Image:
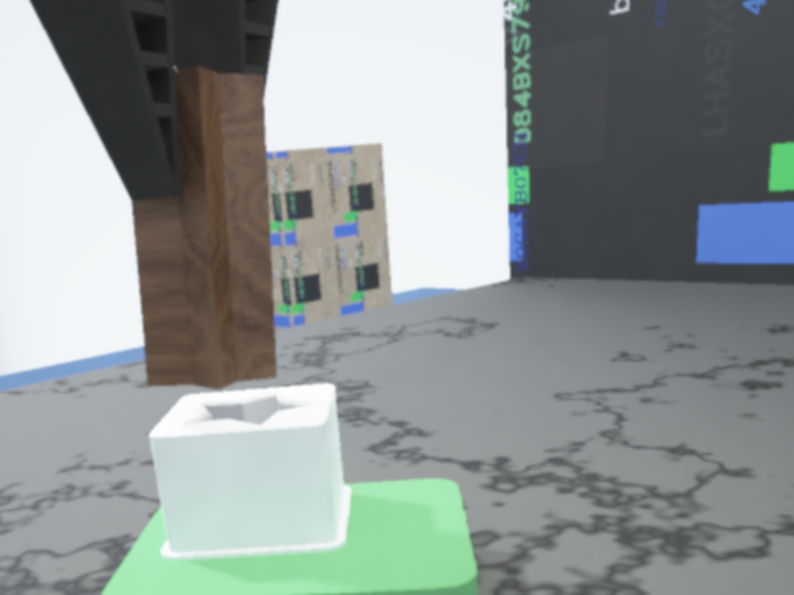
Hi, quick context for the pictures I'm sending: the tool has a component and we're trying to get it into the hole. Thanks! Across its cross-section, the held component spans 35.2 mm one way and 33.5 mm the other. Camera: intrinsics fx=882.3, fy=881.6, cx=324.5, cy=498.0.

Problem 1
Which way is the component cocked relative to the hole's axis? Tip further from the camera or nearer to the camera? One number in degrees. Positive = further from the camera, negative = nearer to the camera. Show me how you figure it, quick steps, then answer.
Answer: If it were straight, the component would be seen about 78° from end-on
It's seen about 81° from end-on
Its rear end leans 81 - 78 = 3° further from the camera, so its tip points nearer to the camera
Answer: -3

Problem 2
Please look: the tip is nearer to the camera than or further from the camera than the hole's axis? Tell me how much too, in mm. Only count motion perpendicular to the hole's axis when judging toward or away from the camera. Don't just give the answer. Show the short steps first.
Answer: Tip at x=210, y=378, hole at x=247, y=408
Gap along the axis ≈ 9.0 mm
Pushed straight in, it lands at x=215, y=410
Its miss has a component of 1.9 px further from the camera
Scale that way ≈ 0.84 px/mm
Offset = 1.9 / 0.84 = 2.3 mm
Answer: 2.3 mm further

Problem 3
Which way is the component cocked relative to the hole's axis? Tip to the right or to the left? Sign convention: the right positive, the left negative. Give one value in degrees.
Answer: -4

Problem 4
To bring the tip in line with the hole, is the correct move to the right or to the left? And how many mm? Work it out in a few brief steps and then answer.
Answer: Tip at x=210, y=378, hole at x=247, y=408
Gap along the axis ≈ 9.0 mm
Pushed straight in, it lands at x=215, y=410
Its miss has a component of 32.5 px to the left
Scale that way ≈ 3.59 px/mm
Offset = 32.5 / 3.59 = 9.1 mm
Answer: 9.1 mm right

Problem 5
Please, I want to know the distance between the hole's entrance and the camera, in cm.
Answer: 24.8 cm

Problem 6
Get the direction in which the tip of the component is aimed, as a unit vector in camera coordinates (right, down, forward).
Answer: [0.03, 0.95, 0.30]

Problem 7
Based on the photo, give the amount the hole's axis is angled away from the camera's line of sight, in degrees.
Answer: 76

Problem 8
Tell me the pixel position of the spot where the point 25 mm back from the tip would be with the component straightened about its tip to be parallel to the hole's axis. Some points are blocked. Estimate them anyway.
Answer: x=197, y=287
